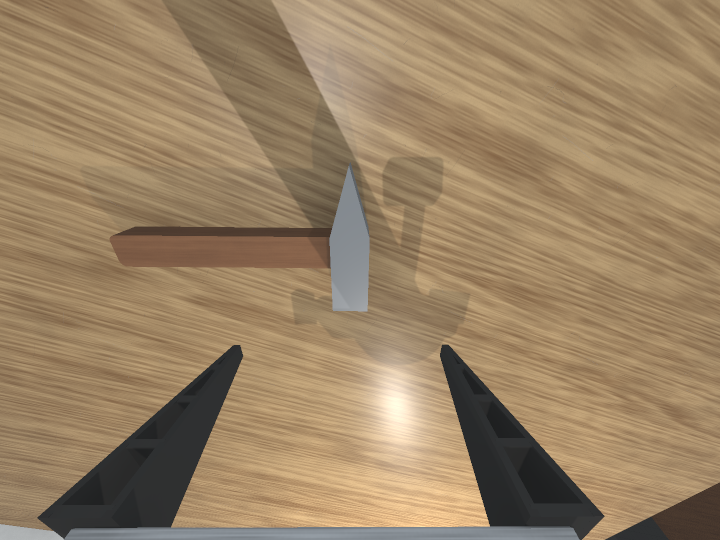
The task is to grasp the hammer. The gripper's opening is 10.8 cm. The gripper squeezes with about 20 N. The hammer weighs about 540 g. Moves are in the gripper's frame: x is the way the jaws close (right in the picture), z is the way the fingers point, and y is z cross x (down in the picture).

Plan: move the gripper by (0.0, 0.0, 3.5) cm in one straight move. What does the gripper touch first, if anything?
Nothing

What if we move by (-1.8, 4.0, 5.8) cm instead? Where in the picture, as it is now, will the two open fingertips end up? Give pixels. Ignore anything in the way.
(258, 335) and (391, 334)

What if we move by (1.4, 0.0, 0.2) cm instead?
(269, 348) and (466, 347)

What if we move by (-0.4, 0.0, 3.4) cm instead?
(256, 312) and (419, 312)

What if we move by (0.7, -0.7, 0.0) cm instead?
(252, 340) and (455, 340)
